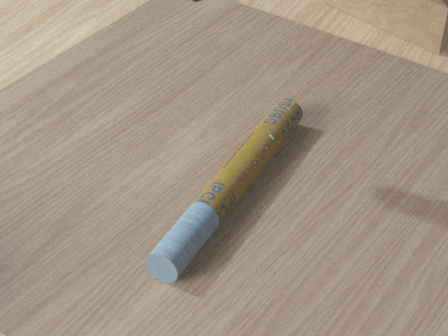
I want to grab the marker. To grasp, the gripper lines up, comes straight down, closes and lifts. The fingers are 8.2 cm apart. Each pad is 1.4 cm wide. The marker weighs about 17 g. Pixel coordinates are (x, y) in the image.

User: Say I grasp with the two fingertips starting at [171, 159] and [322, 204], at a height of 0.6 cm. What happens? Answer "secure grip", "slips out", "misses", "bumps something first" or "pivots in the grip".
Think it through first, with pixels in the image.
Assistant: Way in: clear.
The fingers overlap it by 1.0 cm from their tips.
Width at the pads: 1.6 cm
Once gripped, the pads press on it head-on.
Weight: about 17 g
Center of mass: [232, 181], 0.6 cm horizontally from the middle of where it's gripped
The pads can hold that.
Answer: secure grip
